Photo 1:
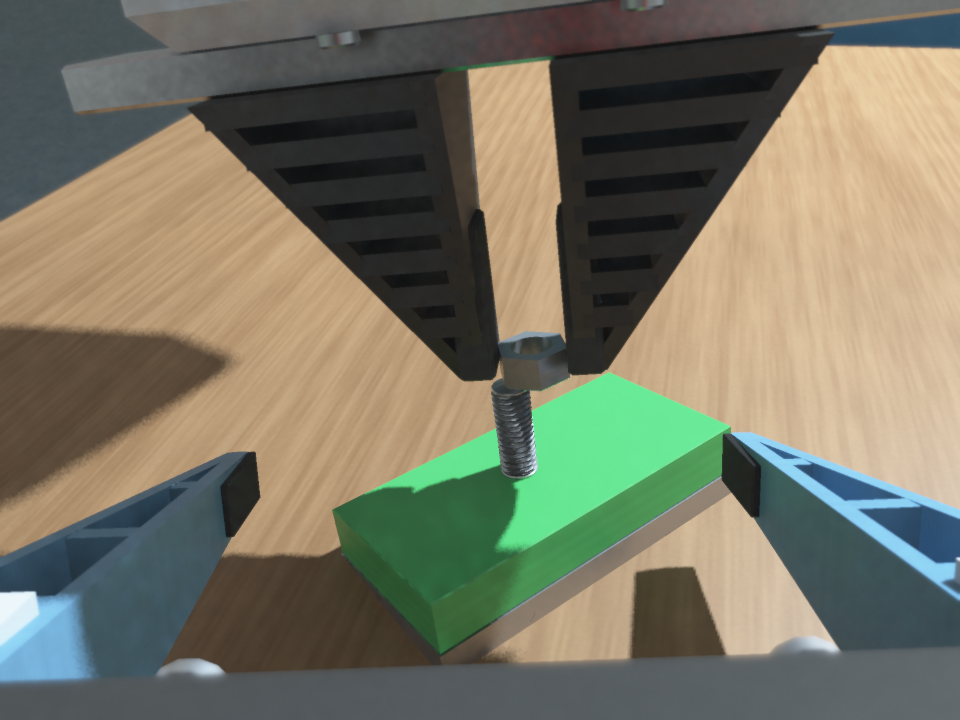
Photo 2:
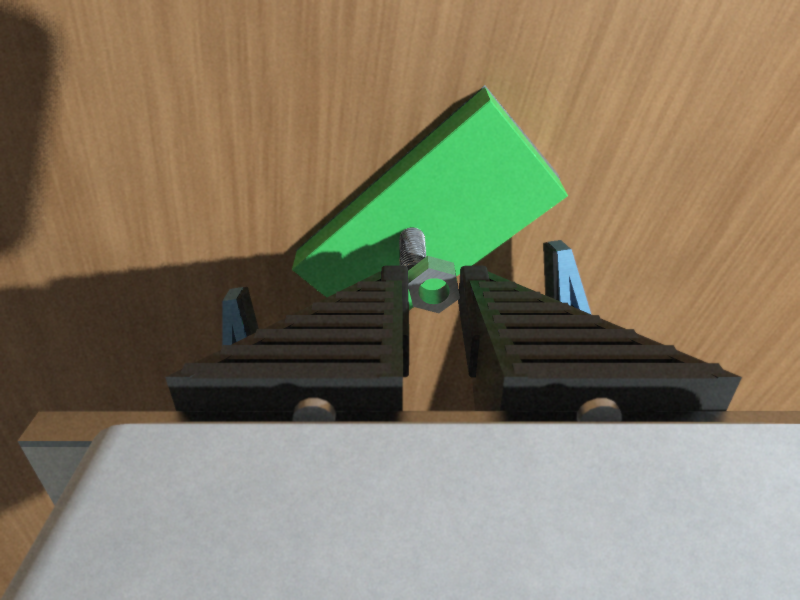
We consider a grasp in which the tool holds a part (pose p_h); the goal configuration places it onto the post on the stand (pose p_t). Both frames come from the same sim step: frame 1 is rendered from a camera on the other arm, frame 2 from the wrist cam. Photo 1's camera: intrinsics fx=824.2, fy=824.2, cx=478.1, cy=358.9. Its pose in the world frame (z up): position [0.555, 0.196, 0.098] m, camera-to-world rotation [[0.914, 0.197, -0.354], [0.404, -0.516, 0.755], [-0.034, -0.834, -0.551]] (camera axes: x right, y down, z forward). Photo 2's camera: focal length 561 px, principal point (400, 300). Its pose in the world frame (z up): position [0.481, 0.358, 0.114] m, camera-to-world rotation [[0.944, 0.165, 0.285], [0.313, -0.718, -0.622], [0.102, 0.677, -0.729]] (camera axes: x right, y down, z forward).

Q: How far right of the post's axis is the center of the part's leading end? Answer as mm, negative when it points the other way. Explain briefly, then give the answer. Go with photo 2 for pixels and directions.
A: Leading end at (432, 277), post at (413, 275)
Gap along the axis ≈ 1.1 mm
Pushed straight on, it lands at (432, 274)
Its miss has a component of 18.8 px right
Scale that way ≈ 4.82 px/mm
Offset = 18.8 / 4.82 = 3.9 mm
Answer: 3.9

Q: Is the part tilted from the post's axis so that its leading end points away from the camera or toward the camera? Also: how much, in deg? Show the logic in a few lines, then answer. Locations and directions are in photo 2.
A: Leading end at (432, 277)
10 mm back along its center line: (435, 305)
If it were straight, that would be at (435, 307)
The difference has a component of 1.5 px toward the camera
At about 4.14 px/mm, that's 1.5 / 4.14 = 0.4 mm
Its rear end leans asin(0.4 / 10) = 2° that way, so its leading end points away from the camera
Answer: Away, 2 degrees

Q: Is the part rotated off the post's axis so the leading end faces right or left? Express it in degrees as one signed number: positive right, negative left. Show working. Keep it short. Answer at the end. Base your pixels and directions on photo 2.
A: Leading end at (432, 277)
10 mm back along its center line: (435, 305)
If it were straight, that would be at (435, 307)
The difference has a component of 0.1 px left
At about 5.24 px/mm, that's 0.1 / 5.24 = 0.0 mm
Its rear end leans asin(0.0 / 10) = 0° that way
Answer: 0
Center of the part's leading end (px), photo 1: (534, 376)
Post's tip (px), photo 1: (509, 385)
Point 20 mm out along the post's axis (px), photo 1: (495, 260)
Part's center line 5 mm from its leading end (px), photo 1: (531, 345)
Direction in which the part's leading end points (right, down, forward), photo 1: [0.12, 0.90, 0.42]
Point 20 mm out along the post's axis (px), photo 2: (416, 338)
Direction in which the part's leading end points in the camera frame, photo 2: [0.00, -0.57, 0.82]
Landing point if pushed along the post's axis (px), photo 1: (535, 382)
